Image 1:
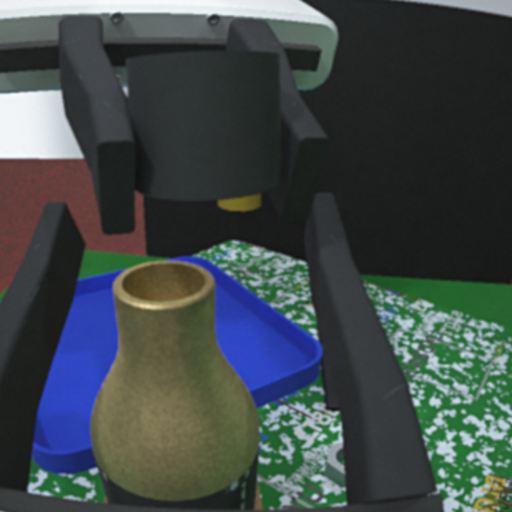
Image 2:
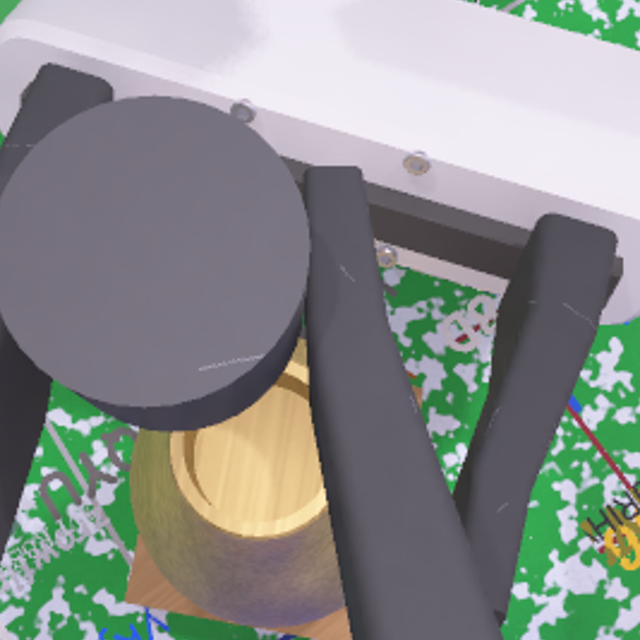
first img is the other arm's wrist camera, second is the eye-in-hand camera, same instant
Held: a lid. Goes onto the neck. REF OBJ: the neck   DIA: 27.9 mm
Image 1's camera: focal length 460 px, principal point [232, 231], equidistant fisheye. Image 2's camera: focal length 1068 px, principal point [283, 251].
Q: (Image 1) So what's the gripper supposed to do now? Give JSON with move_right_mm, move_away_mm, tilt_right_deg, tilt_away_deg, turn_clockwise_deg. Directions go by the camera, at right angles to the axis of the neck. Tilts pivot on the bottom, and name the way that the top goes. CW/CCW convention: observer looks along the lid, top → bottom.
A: {"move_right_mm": -11.4, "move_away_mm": 12.4, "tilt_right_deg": 2, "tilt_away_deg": -2, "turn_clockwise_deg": 0}
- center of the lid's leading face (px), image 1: [207, 182]
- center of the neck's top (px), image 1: [163, 280]
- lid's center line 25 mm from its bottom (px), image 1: [203, 68]
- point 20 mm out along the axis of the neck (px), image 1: [160, 210]
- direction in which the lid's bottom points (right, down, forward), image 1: [0.03, 0.95, 0.32]
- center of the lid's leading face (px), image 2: [175, 302]
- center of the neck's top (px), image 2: [259, 443]
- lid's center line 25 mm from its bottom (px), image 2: [153, 252]
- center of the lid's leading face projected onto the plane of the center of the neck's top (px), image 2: [199, 351]
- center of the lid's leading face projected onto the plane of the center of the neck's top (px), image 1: [208, 302]
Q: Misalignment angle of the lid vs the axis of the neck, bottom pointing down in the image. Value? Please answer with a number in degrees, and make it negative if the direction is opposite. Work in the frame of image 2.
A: -2
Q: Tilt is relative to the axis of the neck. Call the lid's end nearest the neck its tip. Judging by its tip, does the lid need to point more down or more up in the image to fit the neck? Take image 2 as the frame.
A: down
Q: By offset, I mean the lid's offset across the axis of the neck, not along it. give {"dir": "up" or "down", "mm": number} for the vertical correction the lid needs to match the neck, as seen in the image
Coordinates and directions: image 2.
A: {"dir": "down", "mm": 14.1}
